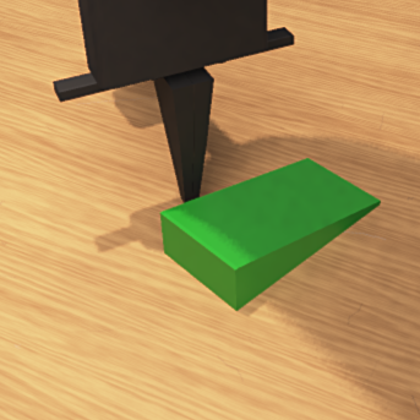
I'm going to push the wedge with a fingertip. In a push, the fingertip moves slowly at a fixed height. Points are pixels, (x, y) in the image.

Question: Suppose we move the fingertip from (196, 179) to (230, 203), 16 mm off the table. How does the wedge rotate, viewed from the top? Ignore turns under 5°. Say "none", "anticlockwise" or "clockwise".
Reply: none
